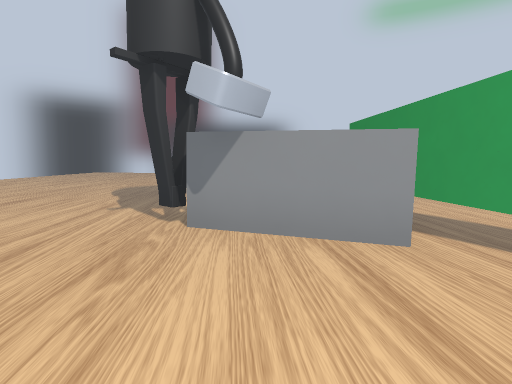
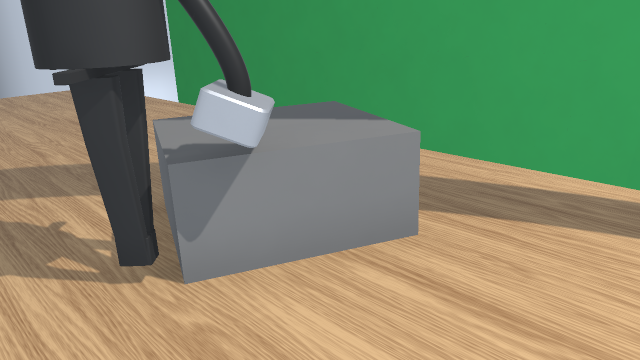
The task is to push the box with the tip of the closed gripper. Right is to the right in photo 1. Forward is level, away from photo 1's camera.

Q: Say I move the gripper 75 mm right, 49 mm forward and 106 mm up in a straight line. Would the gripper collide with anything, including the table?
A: Yes.
